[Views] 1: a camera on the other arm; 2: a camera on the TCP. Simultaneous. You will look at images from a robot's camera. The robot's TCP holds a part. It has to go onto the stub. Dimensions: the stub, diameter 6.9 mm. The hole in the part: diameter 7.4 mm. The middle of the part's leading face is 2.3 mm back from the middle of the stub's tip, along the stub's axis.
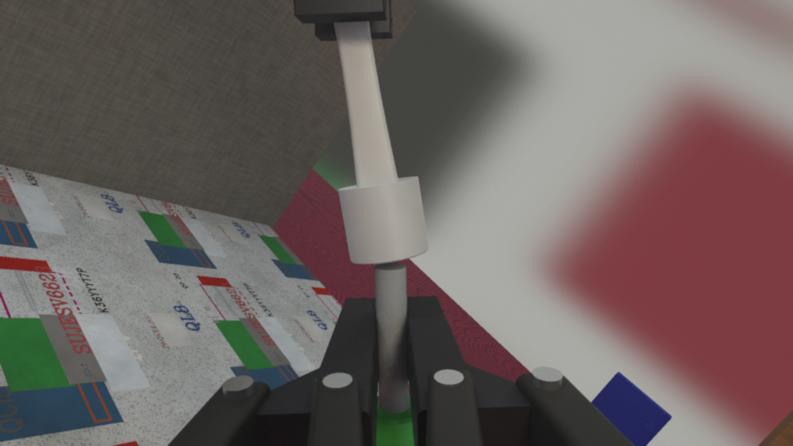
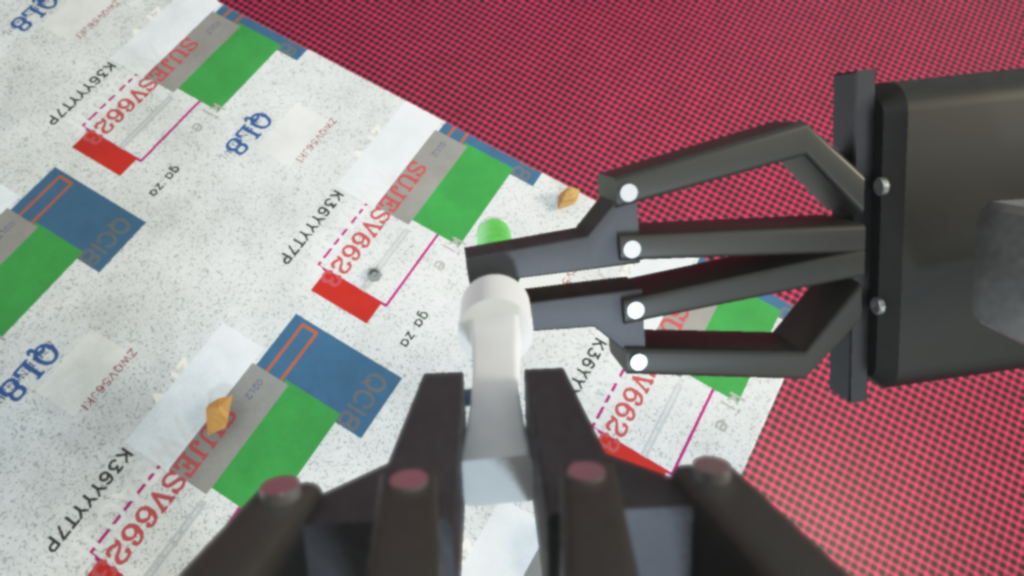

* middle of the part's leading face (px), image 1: (389, 254)
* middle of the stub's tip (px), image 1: (390, 266)
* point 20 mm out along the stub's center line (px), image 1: (387, 174)
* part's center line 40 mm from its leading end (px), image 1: (359, 68)
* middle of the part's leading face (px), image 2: (495, 306)
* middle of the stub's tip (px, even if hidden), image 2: (499, 303)
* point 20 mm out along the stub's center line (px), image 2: (501, 326)
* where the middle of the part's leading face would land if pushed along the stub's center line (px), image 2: (494, 303)
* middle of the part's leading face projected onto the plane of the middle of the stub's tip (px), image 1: (390, 265)
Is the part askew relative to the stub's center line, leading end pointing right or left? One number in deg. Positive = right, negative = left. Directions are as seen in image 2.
+1
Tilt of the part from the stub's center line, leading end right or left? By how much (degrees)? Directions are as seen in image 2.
right, 1 degree
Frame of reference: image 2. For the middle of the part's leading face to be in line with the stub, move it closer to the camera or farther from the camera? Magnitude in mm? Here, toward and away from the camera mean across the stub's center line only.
closer, 0.1 mm
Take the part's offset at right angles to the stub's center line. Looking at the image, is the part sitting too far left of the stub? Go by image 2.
Yes
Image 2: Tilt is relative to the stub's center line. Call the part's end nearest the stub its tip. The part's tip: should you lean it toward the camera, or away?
away
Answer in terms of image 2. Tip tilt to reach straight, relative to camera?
8° away from the camera.
